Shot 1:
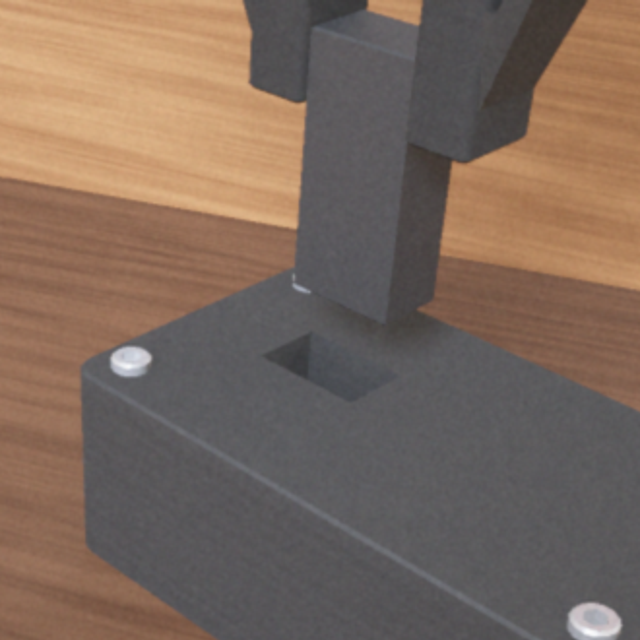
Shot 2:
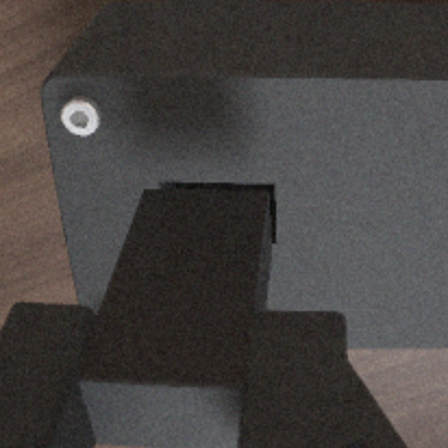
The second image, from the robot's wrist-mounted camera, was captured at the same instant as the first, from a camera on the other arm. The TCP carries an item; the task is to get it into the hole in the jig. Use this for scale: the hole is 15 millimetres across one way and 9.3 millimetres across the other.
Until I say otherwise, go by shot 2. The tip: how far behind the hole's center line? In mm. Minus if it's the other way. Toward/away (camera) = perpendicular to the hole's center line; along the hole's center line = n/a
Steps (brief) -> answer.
Shot 2: tip at (209, 220), hole at (218, 213)
Shot 1: tip at (362, 293), hole at (330, 365)
Let g be the gap along the axis, d the offset away from shot 2's camera, and s the offset to the right in shot 2
s ≈ -0.9 mm
In shot 2 it looks 1.1 mm out along the axis: 0.57 g + 0.82 d + 0.01 s = 1.1
In shot 1 it looks 9.0 mm out along the axis: 0.87 g - 0.3 d - 0.4 s = 9.0
Solving: g = 8.4 mm, d = -4.5 mm
So: -4.5
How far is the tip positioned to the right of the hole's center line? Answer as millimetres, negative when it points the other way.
-0.9
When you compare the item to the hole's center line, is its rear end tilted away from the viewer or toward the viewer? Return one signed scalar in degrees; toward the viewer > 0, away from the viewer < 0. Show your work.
Tip at (209, 220)
30 mm back along its center line: (167, 407)
If it were straight, that would be at (167, 407)
The difference has a component of 0.1 px away from the viewer
At about 7.25 px/mm, that's 0.1 / 7.25 = 0.0 mm
Its rear end leans asin(0.0 / 30) = 0° that way
So: 0
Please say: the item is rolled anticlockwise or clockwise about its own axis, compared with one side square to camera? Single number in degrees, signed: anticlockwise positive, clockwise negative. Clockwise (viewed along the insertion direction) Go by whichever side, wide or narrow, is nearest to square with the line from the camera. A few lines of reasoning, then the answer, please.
Across its tip, its midline runs from (149, 219) to (270, 221)
Square to the camera, that would run from (149, 205) to (269, 234)
So it's rolled about 16° anticlockwise
So: 16
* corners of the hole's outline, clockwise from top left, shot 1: (260, 355), (311, 331), (401, 375), (350, 403)
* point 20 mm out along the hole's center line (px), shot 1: (344, 215)
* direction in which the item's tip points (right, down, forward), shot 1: [0.00, 0.78, 0.63]
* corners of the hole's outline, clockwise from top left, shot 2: (158, 181), (275, 183), (276, 243), (165, 240)
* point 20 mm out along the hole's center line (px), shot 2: (197, 313)
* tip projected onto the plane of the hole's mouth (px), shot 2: (217, 183)
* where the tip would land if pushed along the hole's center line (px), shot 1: (355, 353)
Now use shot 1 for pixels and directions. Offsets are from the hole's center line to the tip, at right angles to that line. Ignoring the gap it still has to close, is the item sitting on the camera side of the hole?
No
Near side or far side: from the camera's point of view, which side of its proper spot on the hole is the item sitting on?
Far side
